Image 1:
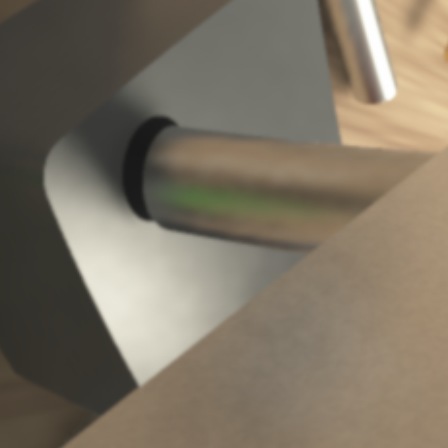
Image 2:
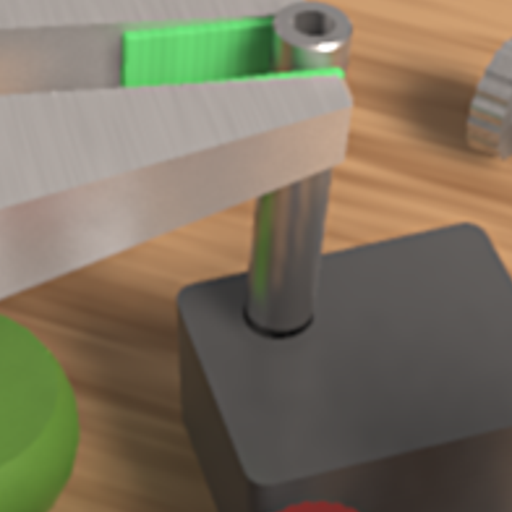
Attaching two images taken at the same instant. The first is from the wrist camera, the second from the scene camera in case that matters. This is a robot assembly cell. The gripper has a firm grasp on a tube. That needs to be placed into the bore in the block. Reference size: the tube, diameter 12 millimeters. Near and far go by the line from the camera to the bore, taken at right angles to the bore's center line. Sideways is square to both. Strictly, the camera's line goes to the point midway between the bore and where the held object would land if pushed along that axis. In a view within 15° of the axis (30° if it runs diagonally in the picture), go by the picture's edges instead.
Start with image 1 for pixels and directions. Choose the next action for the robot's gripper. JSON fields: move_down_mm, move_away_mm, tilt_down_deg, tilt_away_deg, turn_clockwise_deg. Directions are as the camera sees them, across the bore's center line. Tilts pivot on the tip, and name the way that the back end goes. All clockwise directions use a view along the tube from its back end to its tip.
{"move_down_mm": -0.6, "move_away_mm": -0.4, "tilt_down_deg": 4, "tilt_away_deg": -3, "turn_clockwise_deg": 0}
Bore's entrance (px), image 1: (156, 169)
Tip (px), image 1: (173, 178)
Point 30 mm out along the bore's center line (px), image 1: (384, 219)
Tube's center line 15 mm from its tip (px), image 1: (285, 194)
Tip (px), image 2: (279, 306)
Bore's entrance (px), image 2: (278, 313)
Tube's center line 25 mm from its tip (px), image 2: (292, 194)
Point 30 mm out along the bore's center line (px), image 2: (280, 183)
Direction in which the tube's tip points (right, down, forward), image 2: [-0.07, 0.63, 0.77]
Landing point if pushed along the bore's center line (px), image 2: (279, 315)
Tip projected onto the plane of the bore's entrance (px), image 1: (158, 174)
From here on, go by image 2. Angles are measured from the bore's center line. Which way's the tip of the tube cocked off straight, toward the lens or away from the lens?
Toward
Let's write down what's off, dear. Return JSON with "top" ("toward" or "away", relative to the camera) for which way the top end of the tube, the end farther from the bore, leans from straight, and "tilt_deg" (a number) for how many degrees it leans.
{"top": "away", "tilt_deg": 2.7}
